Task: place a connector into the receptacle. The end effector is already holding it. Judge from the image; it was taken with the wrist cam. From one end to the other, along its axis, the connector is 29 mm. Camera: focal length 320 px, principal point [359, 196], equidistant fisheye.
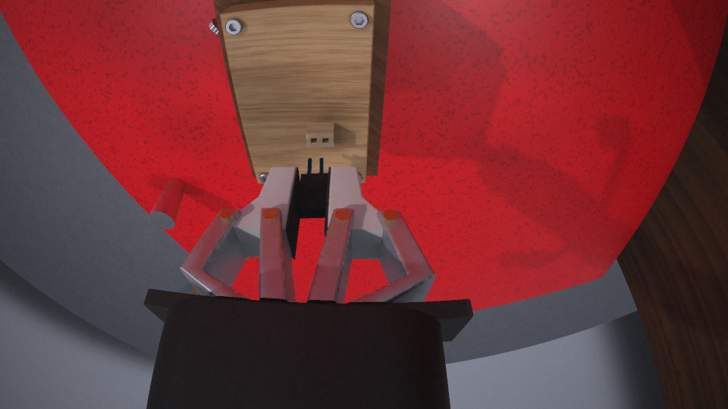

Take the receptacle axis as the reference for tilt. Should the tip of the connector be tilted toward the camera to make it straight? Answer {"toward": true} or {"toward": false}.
{"toward": false}

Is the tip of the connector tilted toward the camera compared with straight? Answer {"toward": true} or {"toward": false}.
{"toward": true}

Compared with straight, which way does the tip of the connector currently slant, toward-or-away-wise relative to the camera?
Toward the camera

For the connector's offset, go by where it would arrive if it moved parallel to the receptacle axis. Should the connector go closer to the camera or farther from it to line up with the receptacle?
Closer

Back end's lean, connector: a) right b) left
a

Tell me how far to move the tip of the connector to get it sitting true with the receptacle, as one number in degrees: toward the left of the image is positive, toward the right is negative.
-3°

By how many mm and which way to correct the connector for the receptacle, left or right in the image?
0.9 mm right

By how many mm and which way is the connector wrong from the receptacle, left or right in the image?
0.9 mm left

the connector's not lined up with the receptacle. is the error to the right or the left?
to the left
